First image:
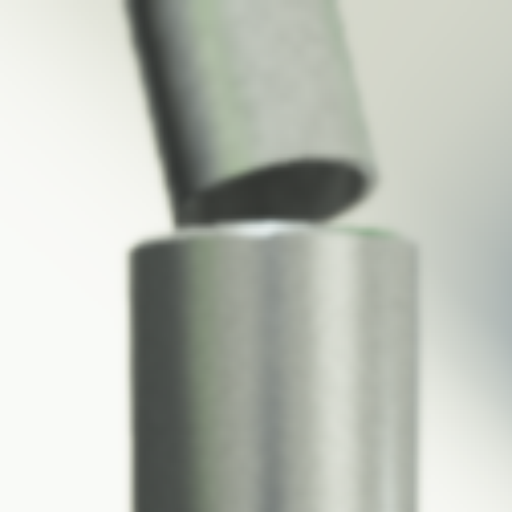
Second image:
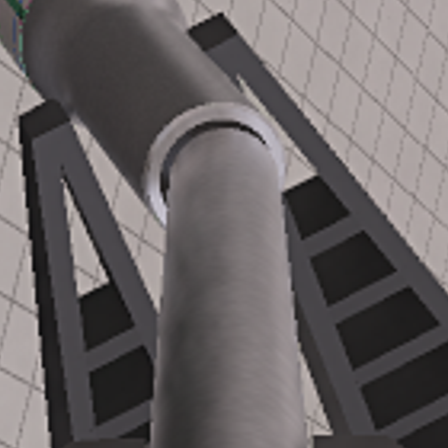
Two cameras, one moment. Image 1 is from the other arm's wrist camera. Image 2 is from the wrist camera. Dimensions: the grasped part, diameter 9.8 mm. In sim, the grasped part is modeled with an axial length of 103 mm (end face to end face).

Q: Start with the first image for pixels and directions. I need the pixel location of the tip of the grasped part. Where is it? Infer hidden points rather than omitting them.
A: [275, 202]
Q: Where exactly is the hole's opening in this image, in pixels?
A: [271, 240]
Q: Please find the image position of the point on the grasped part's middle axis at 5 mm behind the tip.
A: [251, 100]
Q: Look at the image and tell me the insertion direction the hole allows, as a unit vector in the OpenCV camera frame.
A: [0.01, 0.99, 0.12]
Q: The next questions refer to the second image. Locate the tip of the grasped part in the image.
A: [224, 182]
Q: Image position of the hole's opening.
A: [216, 176]
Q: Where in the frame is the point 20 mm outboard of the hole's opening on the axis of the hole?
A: [286, 258]
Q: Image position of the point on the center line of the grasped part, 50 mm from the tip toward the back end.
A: [227, 341]
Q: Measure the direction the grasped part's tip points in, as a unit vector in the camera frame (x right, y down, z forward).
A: [0.00, -0.36, 0.93]
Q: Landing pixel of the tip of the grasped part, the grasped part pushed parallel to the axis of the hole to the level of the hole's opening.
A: [219, 176]
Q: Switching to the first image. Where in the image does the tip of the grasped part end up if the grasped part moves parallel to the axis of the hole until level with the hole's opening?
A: [275, 240]
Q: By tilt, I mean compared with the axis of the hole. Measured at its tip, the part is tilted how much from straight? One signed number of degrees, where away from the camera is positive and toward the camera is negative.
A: -14°
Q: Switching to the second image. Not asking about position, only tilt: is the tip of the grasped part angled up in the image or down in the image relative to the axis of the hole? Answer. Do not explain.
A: Down
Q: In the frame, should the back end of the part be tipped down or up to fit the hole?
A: down
